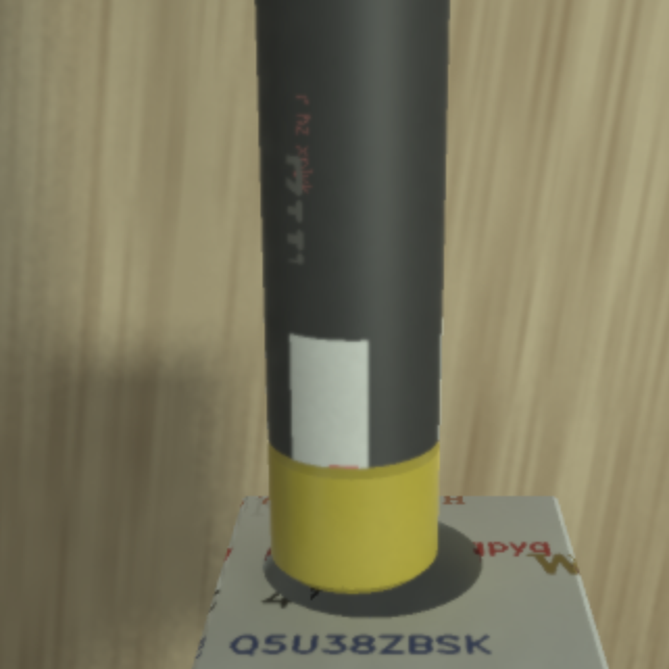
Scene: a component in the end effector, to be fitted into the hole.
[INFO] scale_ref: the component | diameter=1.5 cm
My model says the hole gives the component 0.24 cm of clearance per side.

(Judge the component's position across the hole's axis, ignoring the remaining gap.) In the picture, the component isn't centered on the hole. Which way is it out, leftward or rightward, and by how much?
Leftward, 1.7 mm
